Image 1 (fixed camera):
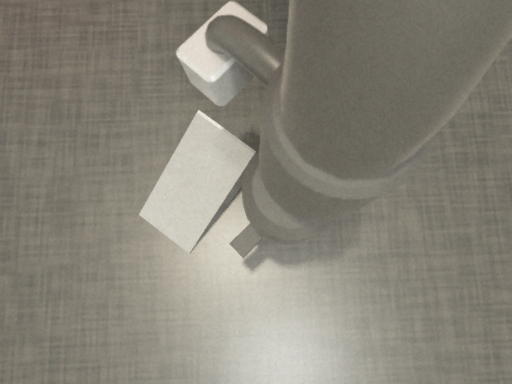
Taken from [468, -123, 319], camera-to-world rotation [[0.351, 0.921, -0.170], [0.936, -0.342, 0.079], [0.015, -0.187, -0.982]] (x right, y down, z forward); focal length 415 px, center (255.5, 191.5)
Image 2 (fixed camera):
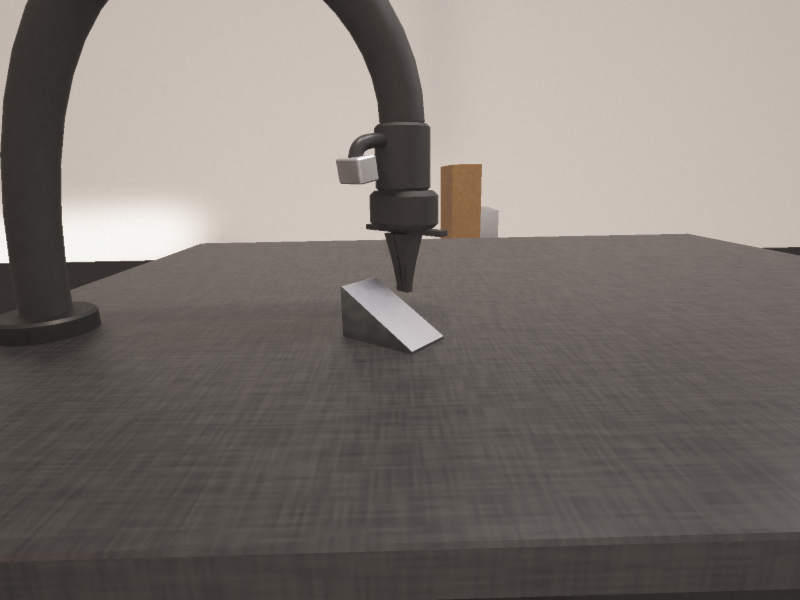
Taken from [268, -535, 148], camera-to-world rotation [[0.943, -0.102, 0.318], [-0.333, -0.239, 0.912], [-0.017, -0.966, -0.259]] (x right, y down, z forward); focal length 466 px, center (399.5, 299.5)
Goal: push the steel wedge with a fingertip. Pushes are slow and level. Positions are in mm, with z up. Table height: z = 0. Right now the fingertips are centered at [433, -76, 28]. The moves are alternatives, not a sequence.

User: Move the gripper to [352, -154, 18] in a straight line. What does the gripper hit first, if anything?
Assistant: The steel wedge

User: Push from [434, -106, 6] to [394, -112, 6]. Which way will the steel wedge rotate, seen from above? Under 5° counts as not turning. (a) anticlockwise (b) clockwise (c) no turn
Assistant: a

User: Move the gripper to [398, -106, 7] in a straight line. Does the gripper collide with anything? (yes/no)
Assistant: yes

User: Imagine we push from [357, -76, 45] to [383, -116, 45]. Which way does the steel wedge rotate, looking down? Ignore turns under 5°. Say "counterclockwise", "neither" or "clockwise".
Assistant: neither

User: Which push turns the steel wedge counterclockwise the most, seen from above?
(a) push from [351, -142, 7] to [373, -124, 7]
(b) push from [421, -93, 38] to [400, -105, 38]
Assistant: (b)
